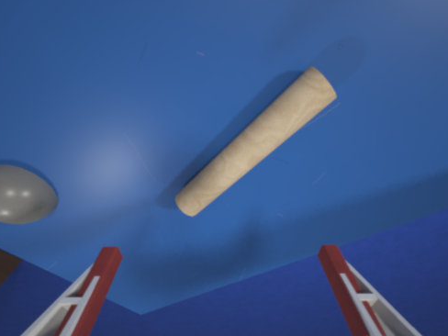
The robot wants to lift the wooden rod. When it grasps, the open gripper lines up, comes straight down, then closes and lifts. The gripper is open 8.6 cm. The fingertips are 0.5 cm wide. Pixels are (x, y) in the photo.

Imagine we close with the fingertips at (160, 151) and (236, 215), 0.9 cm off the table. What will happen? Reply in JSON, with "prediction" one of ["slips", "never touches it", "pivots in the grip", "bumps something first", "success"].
{"prediction": "success"}
